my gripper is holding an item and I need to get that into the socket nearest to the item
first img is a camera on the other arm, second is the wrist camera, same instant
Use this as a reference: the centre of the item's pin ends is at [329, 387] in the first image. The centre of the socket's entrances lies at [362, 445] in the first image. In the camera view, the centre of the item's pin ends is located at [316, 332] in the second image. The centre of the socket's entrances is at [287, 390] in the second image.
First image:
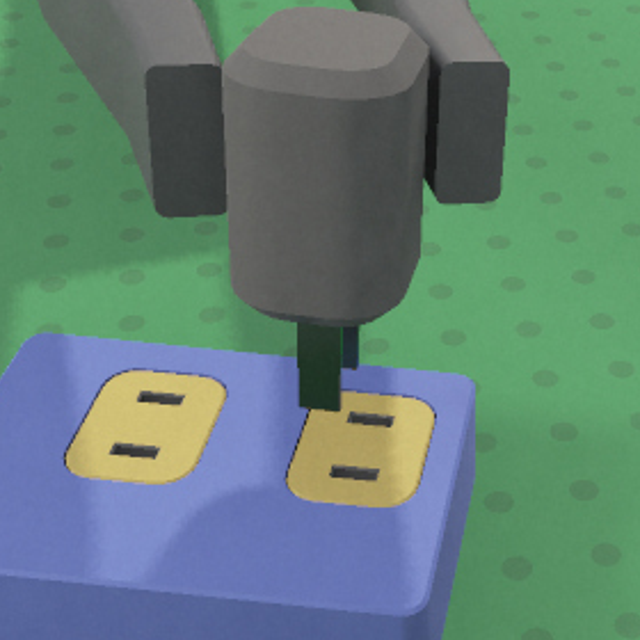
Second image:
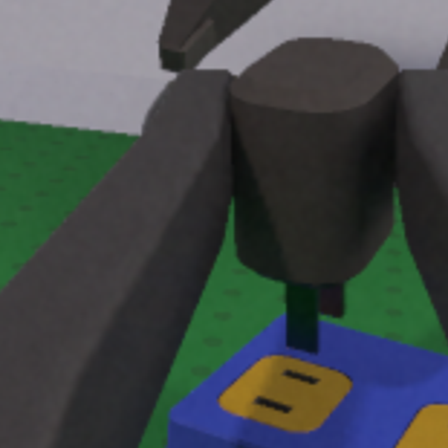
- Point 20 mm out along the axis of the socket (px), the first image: [356, 351]
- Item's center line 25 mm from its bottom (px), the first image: [329, 242]
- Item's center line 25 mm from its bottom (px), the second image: [316, 217]
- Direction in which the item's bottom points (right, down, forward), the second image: [0.00, 0.92, 0.39]
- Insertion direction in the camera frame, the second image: [-0.10, 0.96, 0.25]
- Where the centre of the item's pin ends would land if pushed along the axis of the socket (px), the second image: [309, 393]
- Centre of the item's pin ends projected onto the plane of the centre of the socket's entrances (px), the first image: [335, 448]
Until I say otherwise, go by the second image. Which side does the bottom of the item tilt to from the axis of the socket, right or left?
Right
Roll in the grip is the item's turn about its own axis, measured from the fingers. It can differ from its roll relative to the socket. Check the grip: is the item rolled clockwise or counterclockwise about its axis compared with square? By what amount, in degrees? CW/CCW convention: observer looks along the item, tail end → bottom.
23° clockwise
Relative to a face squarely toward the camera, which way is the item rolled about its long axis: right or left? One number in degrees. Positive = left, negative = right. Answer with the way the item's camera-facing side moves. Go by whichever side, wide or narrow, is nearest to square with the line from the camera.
23
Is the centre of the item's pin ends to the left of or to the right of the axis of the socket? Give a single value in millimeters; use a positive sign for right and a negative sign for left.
4.5
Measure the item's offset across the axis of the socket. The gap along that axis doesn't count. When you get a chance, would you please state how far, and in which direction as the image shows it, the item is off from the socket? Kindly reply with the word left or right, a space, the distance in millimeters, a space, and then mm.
right 4.5 mm
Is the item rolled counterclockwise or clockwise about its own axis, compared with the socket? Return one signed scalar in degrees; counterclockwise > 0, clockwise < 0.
1
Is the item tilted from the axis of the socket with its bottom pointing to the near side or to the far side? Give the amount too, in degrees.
9° to the far side
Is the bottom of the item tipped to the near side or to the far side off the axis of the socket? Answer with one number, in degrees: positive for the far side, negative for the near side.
9
